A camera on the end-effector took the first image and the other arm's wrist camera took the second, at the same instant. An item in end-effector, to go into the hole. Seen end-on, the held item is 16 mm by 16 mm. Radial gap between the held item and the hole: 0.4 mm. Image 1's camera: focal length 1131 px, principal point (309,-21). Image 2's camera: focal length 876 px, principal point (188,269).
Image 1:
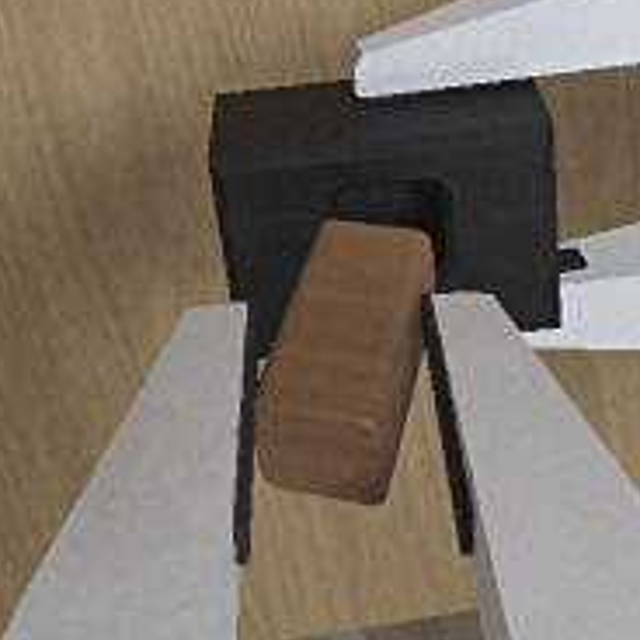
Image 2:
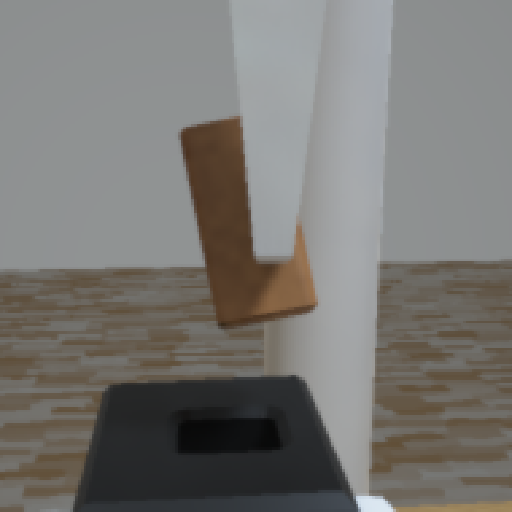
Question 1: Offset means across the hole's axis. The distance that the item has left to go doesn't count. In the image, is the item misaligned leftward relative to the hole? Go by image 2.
No
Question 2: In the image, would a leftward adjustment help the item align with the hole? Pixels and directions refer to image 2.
Yes
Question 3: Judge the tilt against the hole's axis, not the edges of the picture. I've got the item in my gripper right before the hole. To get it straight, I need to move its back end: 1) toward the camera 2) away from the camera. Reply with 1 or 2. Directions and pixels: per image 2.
1
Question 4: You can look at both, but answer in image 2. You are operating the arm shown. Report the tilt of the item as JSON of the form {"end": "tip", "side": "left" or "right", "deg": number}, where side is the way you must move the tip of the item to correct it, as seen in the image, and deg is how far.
{"end": "tip", "side": "left", "deg": 10}
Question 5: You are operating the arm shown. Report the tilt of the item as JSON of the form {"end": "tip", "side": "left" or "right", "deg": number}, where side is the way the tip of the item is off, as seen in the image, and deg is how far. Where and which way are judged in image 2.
{"end": "tip", "side": "right", "deg": 10}
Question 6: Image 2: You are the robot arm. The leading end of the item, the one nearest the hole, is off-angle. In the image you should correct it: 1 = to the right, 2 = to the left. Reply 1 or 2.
2
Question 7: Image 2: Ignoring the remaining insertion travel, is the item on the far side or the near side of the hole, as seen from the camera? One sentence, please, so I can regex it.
It is on the far side.
